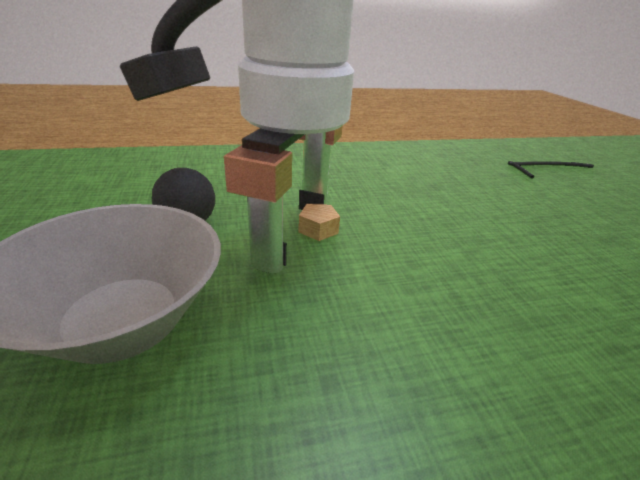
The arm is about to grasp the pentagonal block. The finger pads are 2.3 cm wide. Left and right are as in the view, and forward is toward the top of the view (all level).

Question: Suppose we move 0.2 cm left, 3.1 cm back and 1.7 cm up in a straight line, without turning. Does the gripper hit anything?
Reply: Yes.
